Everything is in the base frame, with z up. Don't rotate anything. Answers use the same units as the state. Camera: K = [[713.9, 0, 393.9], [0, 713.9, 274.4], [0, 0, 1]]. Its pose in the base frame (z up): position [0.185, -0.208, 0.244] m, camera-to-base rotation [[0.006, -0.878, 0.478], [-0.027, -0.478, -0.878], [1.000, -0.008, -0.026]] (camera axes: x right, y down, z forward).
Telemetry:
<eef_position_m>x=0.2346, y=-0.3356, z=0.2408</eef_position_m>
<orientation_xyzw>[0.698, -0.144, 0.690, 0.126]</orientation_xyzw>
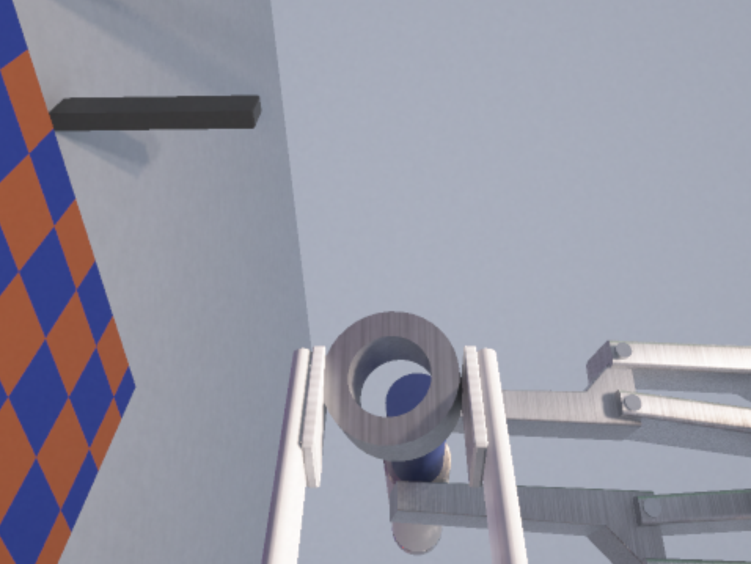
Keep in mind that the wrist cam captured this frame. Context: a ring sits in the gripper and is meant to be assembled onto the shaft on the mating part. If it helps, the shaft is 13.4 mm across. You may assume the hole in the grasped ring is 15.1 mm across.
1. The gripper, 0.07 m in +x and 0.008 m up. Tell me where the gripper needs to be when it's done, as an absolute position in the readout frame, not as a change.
x=0.3046, y=-0.3356, z=0.2488

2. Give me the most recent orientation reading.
[0.698, -0.144, 0.690, 0.126]

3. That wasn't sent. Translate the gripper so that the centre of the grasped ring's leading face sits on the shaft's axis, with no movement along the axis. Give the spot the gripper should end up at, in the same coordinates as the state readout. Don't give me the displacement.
x=0.2371, y=-0.3357, z=0.2445
